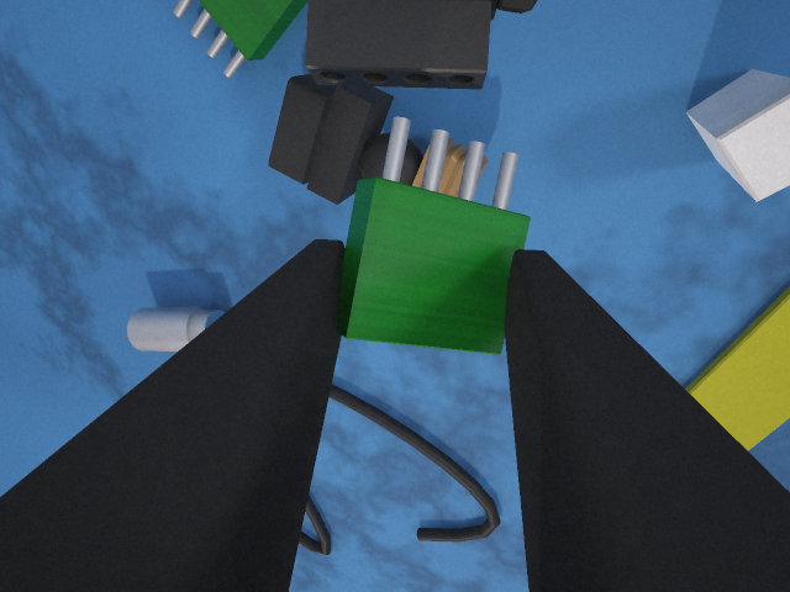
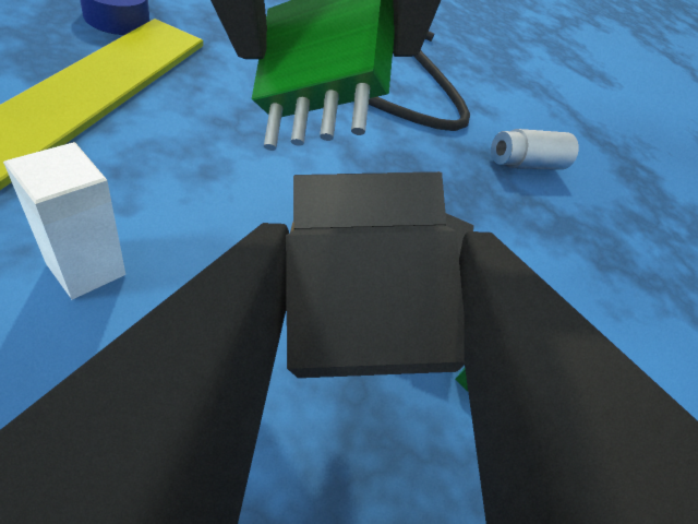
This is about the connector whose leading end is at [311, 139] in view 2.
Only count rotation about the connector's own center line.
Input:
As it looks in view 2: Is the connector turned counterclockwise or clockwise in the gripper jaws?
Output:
counterclockwise
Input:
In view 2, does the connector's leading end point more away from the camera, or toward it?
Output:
toward
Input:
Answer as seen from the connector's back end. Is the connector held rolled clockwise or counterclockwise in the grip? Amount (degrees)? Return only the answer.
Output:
clockwise, 28.0°
